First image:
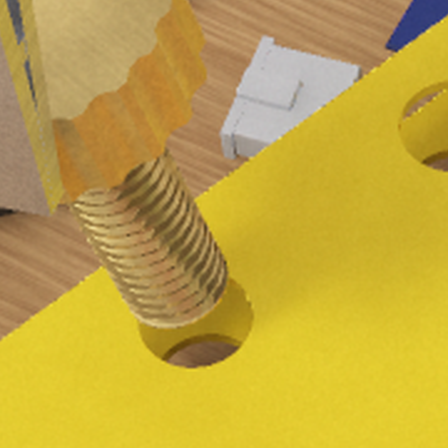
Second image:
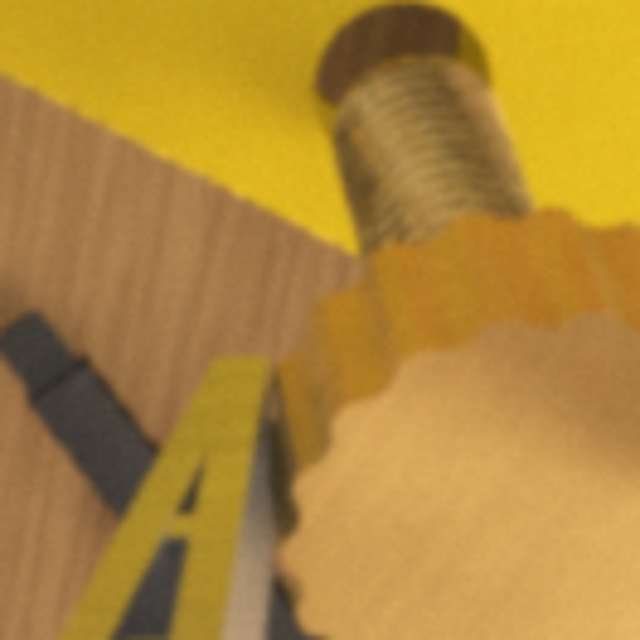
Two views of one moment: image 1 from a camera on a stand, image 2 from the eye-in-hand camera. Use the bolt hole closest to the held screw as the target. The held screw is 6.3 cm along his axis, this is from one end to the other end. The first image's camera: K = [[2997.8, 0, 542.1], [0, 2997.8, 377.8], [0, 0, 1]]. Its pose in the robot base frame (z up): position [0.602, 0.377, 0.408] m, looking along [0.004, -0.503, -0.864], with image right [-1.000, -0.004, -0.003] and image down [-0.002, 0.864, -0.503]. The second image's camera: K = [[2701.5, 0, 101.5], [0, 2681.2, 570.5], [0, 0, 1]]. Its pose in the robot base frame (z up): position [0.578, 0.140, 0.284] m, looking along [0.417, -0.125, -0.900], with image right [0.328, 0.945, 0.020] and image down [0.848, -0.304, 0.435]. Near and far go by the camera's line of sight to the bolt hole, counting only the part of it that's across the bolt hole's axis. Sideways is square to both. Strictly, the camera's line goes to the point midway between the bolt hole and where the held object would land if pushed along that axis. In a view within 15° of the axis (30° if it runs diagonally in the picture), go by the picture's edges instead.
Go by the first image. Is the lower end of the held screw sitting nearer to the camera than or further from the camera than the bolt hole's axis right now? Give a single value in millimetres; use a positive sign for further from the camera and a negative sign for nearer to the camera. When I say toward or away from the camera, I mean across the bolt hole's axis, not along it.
0.7
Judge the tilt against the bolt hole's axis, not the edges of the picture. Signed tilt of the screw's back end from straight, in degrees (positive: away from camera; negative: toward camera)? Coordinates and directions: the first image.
+4°
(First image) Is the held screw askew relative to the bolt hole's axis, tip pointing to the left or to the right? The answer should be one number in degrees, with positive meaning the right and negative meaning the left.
11
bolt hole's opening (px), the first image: (195,318)
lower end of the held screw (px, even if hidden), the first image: (178,285)
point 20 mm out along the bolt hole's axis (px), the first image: (181,244)
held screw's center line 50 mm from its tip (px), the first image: (61,76)
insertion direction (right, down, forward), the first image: [0.00, 0.50, 0.86]
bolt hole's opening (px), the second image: (402,87)
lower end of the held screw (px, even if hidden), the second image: (415,129)
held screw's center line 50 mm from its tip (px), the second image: (510,433)
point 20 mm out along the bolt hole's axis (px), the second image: (429,149)
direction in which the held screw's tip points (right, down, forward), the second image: [-0.06, -0.61, 0.79]
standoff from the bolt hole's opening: 8.4 mm
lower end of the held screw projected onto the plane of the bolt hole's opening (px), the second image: (404,104)
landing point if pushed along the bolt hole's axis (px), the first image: (184,316)
